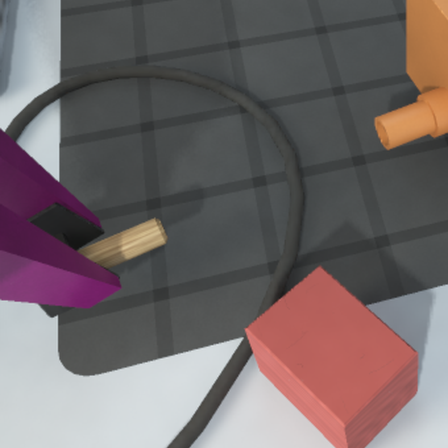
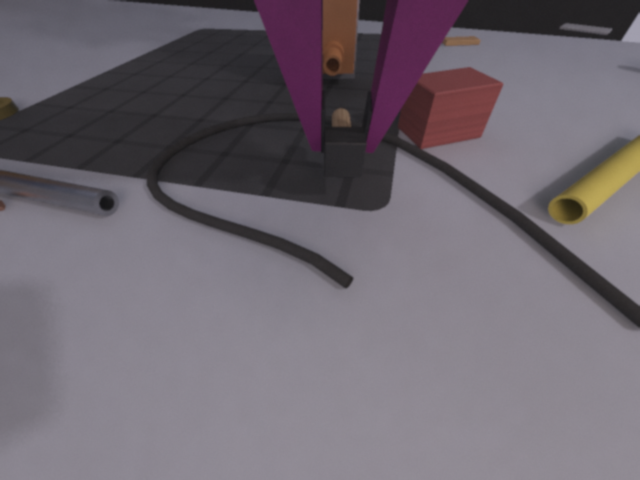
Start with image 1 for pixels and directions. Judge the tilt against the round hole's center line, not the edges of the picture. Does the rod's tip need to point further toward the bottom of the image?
Yes

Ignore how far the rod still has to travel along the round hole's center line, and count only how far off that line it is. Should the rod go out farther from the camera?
Yes

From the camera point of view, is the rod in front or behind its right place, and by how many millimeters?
In front, 2.6 mm

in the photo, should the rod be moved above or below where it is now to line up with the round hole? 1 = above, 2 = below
1

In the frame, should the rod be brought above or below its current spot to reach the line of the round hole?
Above
